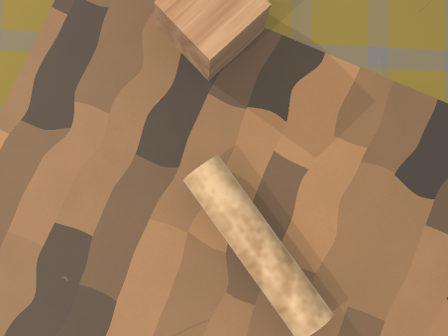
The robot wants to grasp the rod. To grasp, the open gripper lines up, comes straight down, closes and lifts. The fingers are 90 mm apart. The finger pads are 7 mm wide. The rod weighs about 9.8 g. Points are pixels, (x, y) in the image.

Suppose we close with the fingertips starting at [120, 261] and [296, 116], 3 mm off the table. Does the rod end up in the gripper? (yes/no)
yes
